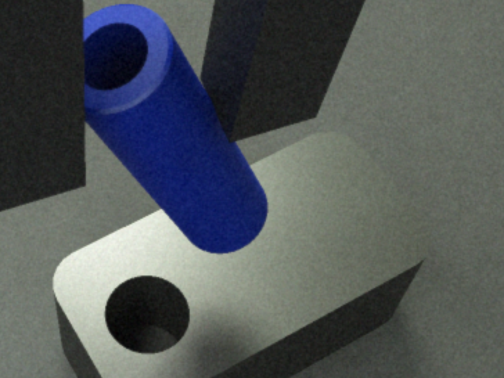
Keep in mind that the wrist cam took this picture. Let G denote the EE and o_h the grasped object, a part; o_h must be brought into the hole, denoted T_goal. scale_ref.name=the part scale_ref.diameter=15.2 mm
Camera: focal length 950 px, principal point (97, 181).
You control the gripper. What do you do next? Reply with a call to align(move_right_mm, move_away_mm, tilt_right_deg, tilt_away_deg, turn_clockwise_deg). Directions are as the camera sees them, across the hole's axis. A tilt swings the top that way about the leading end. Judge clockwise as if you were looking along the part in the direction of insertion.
align(-11.3, -9.7, 19, 11, 0)
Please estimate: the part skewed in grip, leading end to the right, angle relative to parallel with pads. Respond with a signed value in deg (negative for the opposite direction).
21
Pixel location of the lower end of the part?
(223, 210)
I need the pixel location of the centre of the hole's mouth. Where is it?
(147, 313)
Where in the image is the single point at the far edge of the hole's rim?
(152, 275)
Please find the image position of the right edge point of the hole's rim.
(189, 318)
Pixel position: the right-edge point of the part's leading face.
(267, 210)
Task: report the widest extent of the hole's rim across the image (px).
85
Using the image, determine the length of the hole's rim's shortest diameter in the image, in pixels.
78
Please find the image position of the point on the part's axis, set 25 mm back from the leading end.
(179, 150)
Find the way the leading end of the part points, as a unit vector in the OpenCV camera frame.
[0.37, 0.38, 0.85]
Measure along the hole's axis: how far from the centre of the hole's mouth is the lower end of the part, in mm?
23.7 mm
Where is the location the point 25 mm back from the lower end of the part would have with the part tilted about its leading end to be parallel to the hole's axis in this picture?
(237, 124)
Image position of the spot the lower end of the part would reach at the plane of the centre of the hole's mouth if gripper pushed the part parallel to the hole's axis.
(212, 274)
